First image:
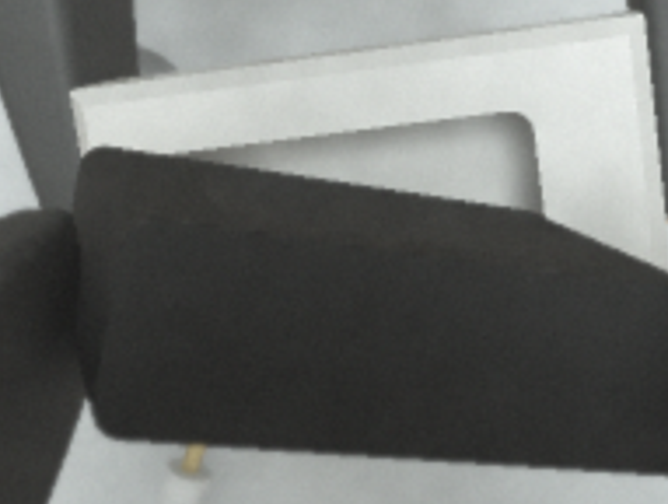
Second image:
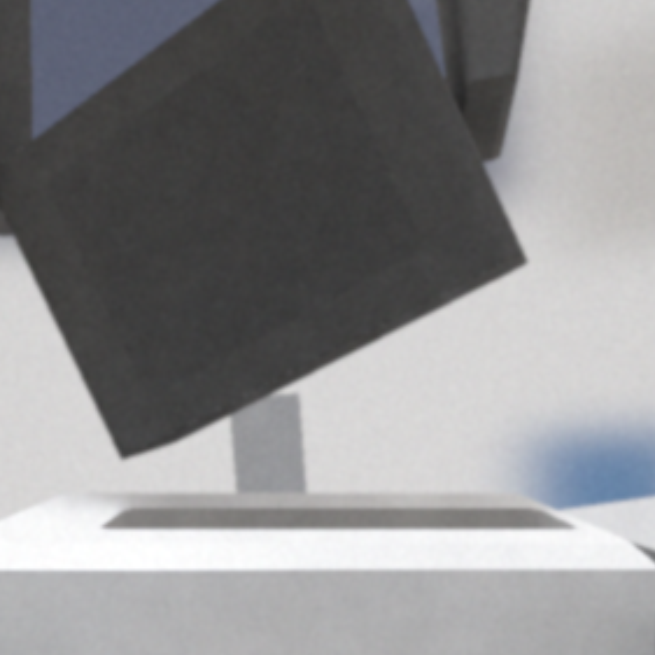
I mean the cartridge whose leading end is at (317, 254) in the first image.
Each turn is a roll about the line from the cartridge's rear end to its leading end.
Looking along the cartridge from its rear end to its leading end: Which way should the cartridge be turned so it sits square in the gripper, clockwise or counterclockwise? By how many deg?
counterclockwise, 12 deg
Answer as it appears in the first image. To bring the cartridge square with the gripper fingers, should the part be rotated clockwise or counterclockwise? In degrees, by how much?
counterclockwise, 12 deg
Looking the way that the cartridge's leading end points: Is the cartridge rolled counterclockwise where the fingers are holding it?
no
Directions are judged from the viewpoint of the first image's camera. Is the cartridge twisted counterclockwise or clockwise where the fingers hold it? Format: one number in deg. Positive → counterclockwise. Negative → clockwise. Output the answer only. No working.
-12
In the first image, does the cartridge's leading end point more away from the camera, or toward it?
away
